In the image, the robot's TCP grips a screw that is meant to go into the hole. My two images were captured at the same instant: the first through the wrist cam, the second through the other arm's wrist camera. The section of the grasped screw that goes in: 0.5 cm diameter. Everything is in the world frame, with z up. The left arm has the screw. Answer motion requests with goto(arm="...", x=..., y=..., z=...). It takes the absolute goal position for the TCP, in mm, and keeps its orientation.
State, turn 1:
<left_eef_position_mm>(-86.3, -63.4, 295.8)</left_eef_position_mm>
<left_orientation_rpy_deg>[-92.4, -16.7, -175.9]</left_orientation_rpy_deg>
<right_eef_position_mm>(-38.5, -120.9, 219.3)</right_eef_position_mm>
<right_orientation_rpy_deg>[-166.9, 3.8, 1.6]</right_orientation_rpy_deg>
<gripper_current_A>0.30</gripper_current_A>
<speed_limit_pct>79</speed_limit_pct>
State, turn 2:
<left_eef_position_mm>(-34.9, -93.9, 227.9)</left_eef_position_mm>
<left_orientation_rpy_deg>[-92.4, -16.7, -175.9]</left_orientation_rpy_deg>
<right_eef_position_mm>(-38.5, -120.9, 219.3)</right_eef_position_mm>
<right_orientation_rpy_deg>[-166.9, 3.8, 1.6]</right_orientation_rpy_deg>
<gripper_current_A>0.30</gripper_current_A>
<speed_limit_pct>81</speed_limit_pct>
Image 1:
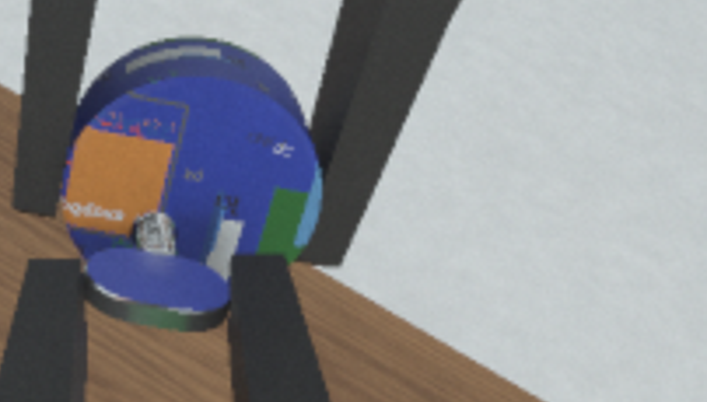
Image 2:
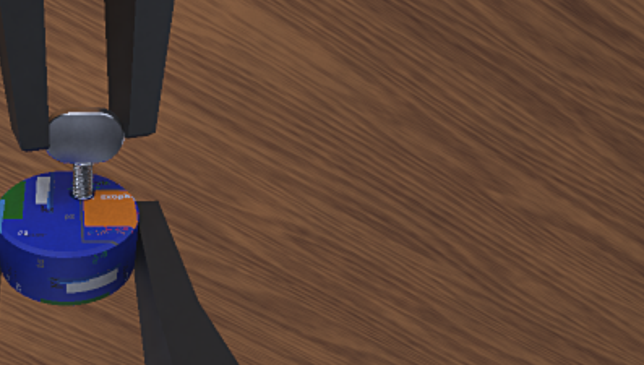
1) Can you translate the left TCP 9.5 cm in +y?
goto(arm="left", x=-34.9, y=1.1, z=227.9)
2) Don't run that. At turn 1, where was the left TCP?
(-86.3, -63.4, 295.8)
